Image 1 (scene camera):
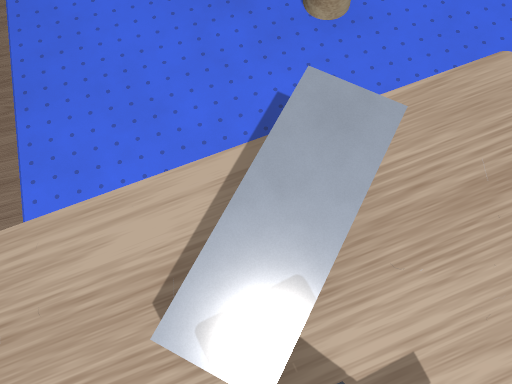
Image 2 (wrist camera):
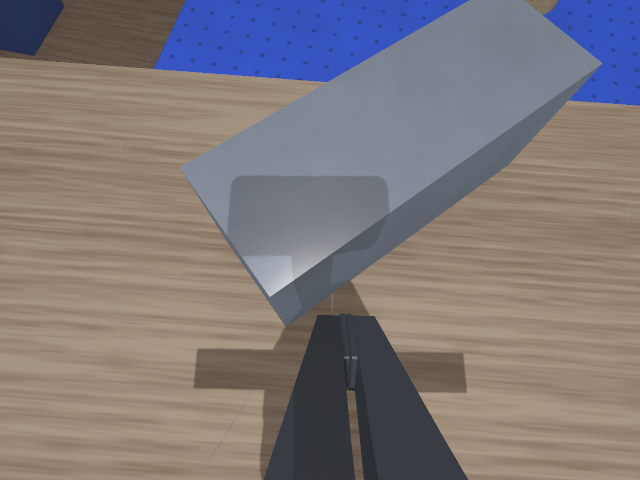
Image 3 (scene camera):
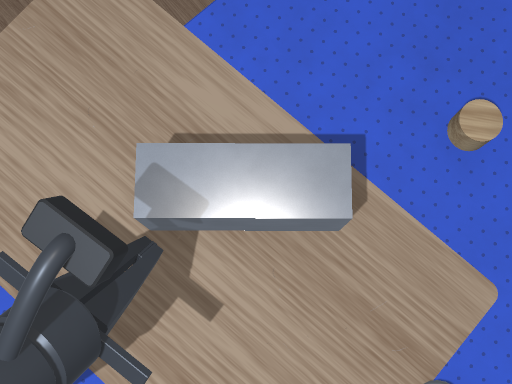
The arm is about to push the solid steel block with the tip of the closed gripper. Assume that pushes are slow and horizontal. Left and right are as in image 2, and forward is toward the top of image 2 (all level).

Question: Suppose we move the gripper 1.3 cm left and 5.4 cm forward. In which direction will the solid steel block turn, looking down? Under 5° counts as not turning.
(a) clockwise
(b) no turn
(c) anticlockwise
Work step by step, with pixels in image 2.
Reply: The push goes from [344, 328] to [309, 190].
In image 2, it goes mostly up.
The center of mass is at [386, 165]. Projected to the push's height, it's at [402, 121].
The push's line passes left of the center of mass.
Pushing up, left of the center of mass, turns it clockwise.
Answer: a

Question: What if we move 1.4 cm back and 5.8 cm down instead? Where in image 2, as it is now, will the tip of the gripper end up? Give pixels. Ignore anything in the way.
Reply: [335, 373]

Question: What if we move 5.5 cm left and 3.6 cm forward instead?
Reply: [198, 231]
